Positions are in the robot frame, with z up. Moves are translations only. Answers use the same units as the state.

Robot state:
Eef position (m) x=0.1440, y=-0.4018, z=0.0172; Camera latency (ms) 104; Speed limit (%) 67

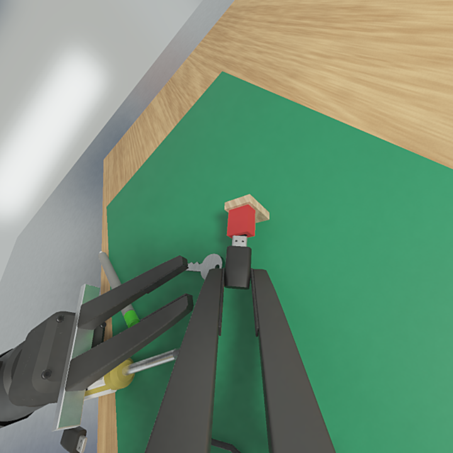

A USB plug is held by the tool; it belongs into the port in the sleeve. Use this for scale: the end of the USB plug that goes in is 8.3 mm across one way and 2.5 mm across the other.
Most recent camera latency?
104 ms
